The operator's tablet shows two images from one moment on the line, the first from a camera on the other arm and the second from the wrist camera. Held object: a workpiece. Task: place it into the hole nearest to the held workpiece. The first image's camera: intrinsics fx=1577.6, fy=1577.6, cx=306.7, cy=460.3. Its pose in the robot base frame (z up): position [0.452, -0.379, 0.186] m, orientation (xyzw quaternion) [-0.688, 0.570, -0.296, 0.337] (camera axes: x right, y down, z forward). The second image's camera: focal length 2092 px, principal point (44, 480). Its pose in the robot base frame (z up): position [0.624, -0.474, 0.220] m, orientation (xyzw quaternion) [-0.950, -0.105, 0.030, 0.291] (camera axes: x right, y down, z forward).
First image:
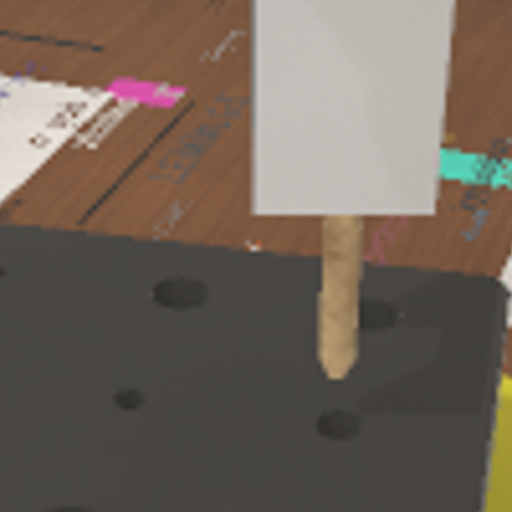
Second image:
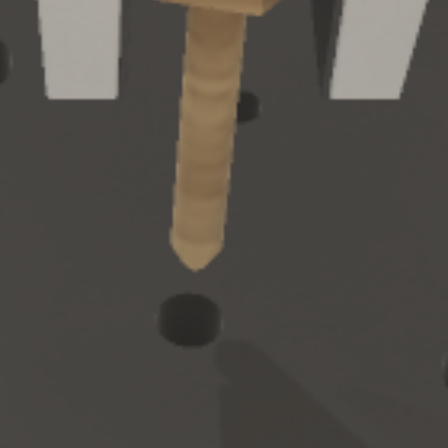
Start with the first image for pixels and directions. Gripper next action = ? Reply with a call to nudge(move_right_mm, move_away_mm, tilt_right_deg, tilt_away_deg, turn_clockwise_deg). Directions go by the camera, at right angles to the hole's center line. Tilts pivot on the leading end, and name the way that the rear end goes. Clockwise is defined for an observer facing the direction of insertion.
nudge(0.6, 0.0, 0, 0, 0)
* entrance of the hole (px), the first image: (338, 424)
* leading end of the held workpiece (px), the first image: (336, 374)
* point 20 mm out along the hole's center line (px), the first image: (345, 286)
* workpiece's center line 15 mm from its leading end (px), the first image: (341, 267)
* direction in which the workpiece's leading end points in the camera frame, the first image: [-0.03, 0.80, 0.60]
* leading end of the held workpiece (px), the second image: (195, 261)
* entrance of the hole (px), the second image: (189, 320)
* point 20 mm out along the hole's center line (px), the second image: (204, 167)
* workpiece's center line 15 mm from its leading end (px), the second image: (205, 141)
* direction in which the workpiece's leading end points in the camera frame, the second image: [0.00, 0.56, 0.83]
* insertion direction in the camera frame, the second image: [0.00, 0.56, 0.83]
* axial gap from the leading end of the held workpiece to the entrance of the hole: 7.5 mm
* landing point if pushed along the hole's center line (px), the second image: (189, 315)
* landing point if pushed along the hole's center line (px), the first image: (334, 424)
